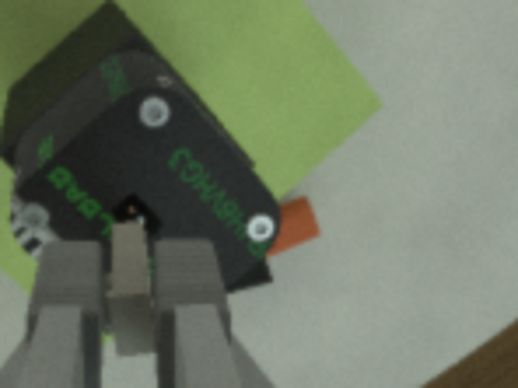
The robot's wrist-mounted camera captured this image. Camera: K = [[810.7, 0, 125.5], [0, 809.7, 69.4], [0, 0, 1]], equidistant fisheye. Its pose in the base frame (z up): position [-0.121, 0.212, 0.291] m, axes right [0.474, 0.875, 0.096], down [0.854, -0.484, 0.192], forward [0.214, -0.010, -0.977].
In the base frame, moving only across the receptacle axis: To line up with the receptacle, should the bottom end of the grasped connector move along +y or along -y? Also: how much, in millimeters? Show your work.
Move right ≈ 2.2 mm, along [0.24, 0.97, 0.00]
Move farther from the camera ≈ -2.1 mm, along [0.97, -0.24, 0.00]
y: 2.2 × 0.97 + -2.1 × -0.24 = 2.6 mm
=> 2.6 mm +y

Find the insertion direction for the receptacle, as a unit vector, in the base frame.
[0.00, 0.00, -1.00]

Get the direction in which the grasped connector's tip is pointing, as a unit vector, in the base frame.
[0.03, 0.09, -1.00]

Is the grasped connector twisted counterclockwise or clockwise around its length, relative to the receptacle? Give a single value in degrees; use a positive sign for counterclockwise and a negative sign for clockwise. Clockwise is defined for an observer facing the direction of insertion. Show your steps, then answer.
Across its tip, its midline runs from (115, 246) to (145, 242)
Matched to the receptacle, that would run from (119, 253) to (142, 234)
So it's rolled about 34° clockwise
=> -34

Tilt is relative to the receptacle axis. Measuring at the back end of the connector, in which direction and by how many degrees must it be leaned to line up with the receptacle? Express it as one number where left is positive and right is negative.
-5°

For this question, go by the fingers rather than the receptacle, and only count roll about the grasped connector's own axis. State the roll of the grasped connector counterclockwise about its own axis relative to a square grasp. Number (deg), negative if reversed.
7

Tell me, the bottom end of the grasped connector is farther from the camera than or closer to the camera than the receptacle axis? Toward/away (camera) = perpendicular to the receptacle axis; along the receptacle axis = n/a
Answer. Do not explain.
farther

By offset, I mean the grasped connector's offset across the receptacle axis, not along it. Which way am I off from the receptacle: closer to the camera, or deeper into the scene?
Deeper into the scene.
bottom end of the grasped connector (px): (130, 244)
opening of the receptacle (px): (137, 218)
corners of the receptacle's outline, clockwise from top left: (108, 211), (132, 191), (165, 224), (141, 244)
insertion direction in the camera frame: [-0.10, -0.19, 0.98]
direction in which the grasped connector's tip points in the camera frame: [-0.01, -0.21, 0.98]
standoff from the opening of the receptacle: 4.9 mm
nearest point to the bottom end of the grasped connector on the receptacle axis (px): (140, 229)
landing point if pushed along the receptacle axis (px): (127, 232)
